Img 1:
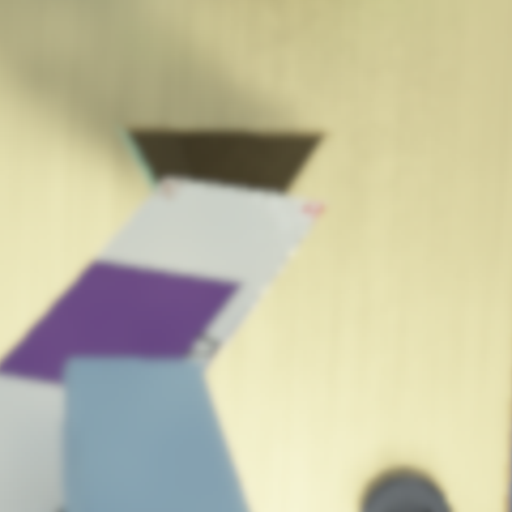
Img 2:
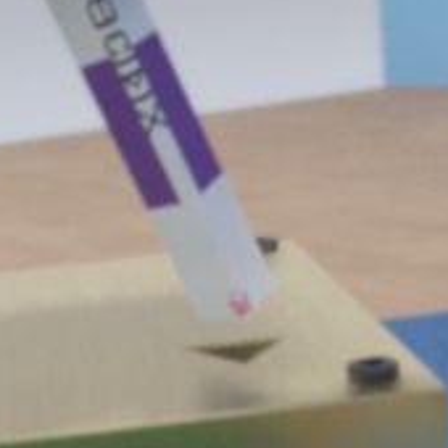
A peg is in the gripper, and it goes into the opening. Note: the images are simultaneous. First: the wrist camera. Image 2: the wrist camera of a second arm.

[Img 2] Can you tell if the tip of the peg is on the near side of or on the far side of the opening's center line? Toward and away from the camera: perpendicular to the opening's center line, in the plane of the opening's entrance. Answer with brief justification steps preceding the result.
Img 2: leading end at [241, 307], opening at [236, 348]
Img 1: leading end at [244, 236], opening at [223, 189]
Let g be the gap along the axis, d the offset away from img 2's camera, and s the offset to the right in img 2
s ≈ 0.8 mm
In img 2 it looks 4.0 mm out along the axis: 0.97 g + 0.23 d = 4.0
In img 1 it looks 2.4 mm out along the axis: 0.34 g - 0.87 d + 0.37 s = 2.4
Solving: g = 4.3 mm, d = -0.7 mm
Final answer: Near side
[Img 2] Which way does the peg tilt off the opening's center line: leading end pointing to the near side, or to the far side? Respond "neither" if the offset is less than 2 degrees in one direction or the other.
Far side
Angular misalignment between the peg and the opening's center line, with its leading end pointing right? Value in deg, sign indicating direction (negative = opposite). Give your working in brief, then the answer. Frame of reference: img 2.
Leading end at [241, 307]
20 mm back along its center line: [151, 119]
If it were straight, that would be at [223, 98]
The difference has a component of 73.2 px left
At about 10.7 px/mm, that's 73.2 / 10.7 = 6.8 mm
Its tail end leans asin(6.8 / 20) = 20° that way, so its leading end points right
Final answer: 20
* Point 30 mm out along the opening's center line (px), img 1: [287, 428]
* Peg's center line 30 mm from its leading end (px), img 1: [54, 470]
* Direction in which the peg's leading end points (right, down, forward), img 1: [0.35, -0.18, 0.92]
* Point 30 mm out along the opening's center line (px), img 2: [209, 35]
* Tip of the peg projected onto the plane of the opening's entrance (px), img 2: [244, 350]
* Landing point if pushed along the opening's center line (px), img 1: [236, 207]
